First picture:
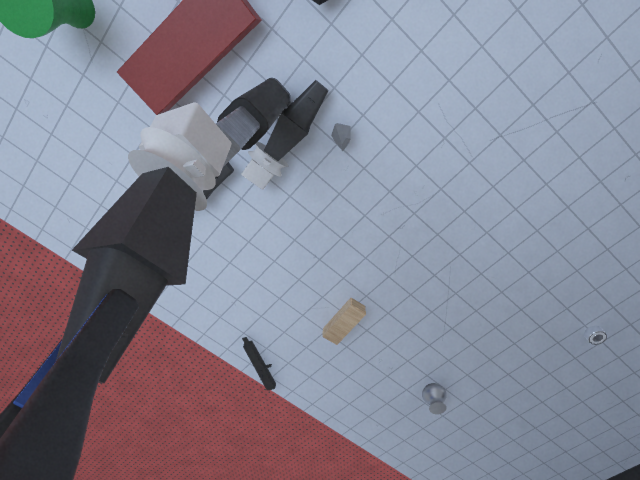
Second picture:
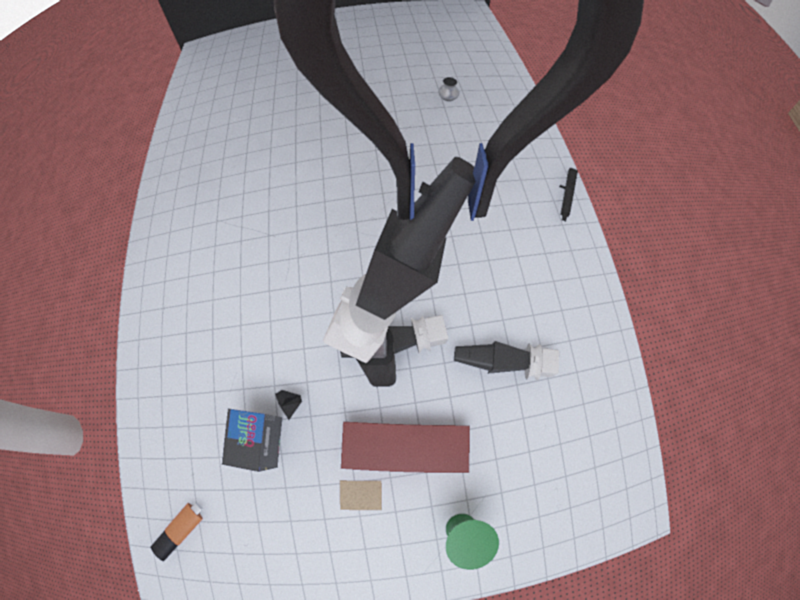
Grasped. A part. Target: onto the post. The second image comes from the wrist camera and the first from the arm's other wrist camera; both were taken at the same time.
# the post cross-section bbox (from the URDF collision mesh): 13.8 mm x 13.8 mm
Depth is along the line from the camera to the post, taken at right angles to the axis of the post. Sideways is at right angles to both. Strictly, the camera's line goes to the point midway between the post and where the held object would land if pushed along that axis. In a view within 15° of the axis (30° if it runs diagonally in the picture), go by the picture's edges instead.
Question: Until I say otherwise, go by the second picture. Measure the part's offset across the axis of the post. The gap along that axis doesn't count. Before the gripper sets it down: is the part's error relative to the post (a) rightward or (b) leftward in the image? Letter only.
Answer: b
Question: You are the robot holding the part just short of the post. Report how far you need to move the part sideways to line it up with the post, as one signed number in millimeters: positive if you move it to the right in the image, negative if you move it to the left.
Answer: +8 mm
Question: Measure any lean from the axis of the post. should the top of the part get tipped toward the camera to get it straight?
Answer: yes
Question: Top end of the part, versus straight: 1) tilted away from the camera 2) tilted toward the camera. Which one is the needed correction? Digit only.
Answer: 2
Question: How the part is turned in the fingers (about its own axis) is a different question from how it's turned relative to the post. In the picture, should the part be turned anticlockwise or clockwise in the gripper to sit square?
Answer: anticlockwise
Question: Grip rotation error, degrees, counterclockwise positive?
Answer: -15°
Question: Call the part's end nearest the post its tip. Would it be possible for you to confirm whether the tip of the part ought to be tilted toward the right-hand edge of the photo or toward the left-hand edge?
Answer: It ought to be tilted toward the right-hand edge.
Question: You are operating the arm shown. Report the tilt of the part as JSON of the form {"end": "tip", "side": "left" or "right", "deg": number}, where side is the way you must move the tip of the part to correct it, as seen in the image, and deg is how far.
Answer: {"end": "tip", "side": "right", "deg": 31}
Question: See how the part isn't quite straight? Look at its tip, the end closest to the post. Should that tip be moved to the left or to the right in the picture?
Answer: Right
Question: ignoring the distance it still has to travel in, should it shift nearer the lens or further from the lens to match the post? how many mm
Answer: further from the lens, 7 mm
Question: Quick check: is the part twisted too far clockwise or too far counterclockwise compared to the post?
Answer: clockwise
